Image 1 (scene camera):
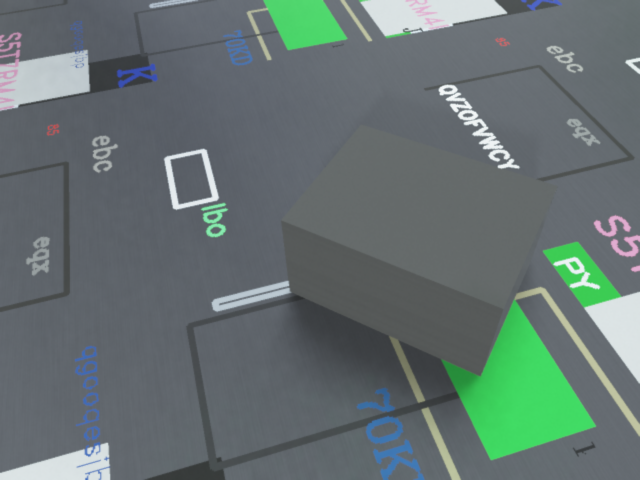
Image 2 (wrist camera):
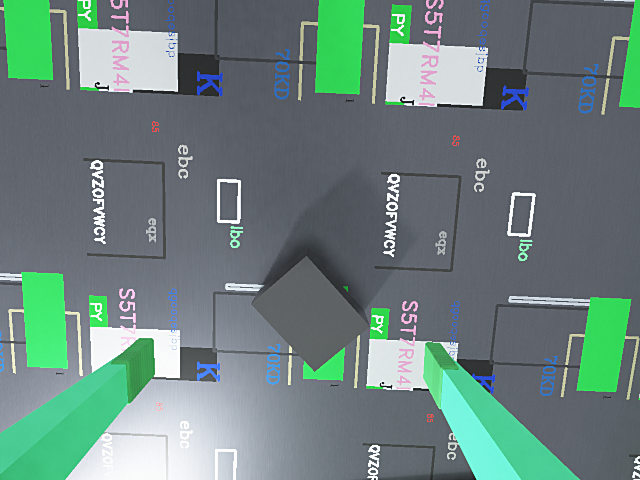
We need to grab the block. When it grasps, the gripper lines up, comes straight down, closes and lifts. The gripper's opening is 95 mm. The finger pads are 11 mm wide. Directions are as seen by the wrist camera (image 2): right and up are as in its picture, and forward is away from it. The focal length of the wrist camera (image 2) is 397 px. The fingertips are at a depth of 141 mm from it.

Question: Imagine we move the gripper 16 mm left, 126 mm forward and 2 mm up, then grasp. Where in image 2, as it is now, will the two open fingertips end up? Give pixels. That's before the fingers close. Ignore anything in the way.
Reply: (209, 298) and (350, 301)

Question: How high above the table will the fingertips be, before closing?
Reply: 4 mm

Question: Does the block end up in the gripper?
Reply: No
